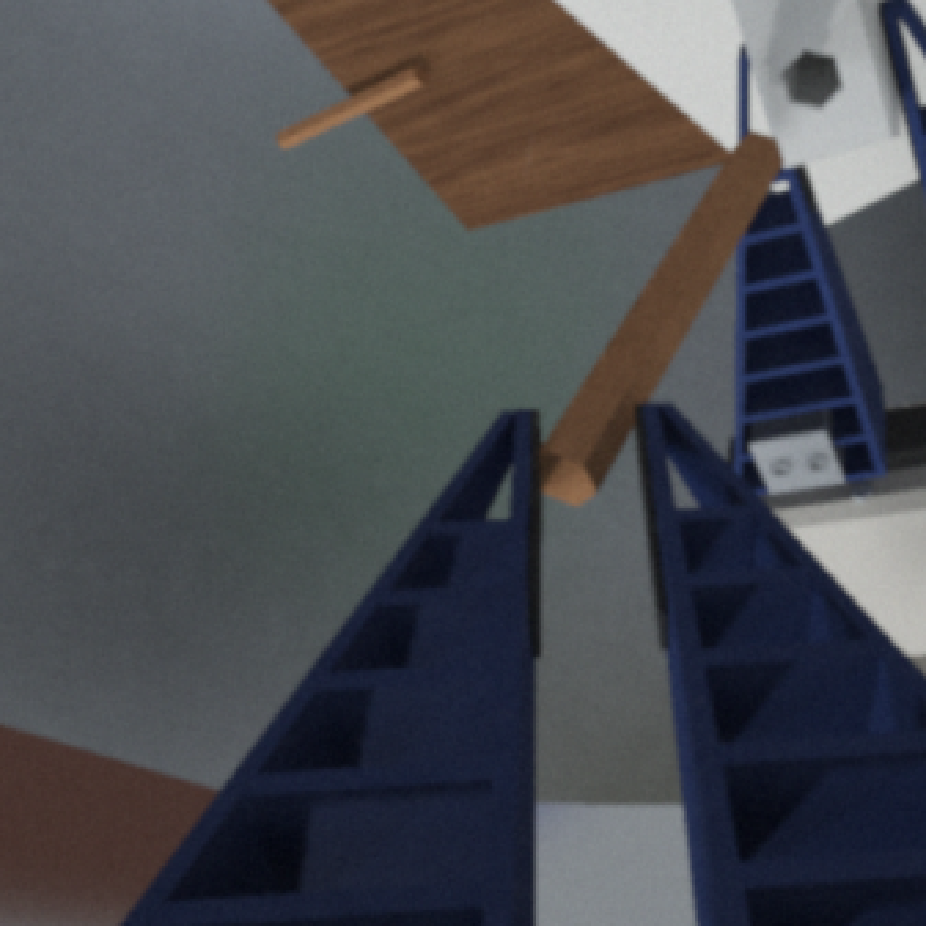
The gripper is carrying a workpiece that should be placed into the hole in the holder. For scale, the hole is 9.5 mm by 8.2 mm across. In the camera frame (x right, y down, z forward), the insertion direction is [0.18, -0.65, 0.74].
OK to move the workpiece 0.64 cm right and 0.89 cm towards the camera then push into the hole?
Not yet. Swing the workpiece's back end 11.3° right and 3.5° towards the camera, pivoting on its leading end. Then make that move, and guide it straight in.
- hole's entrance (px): [812, 80]
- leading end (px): [759, 154]
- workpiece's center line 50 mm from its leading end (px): [644, 344]
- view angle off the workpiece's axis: 32.2°
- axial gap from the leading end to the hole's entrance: 0.92 cm
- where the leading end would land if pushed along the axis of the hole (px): [764, 128]
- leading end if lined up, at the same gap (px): [809, 105]
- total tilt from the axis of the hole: 11.8°
